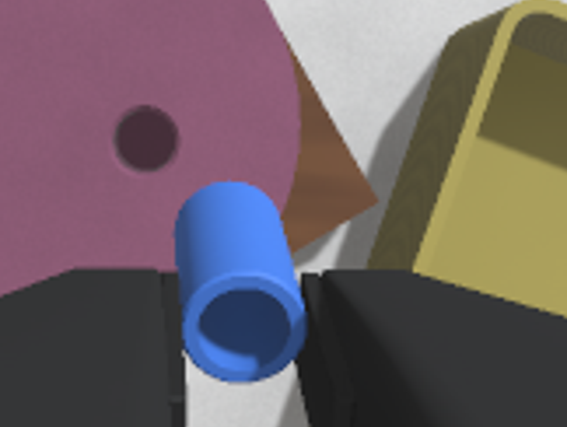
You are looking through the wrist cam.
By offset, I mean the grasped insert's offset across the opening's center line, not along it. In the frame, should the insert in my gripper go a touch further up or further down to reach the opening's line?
up
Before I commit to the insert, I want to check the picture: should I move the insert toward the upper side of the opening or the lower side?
Move it toward the upper side in the picture.
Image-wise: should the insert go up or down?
Up
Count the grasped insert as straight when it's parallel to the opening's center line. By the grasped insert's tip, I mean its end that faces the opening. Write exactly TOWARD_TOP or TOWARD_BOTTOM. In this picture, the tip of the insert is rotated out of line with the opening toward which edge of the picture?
TOWARD_TOP
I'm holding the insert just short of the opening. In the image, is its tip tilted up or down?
Up
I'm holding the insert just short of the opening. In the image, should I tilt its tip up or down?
Down
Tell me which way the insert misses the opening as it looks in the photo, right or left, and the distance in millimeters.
Right, 9.5 millimeters
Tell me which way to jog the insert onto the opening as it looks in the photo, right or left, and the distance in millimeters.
Left, 9.5 millimeters
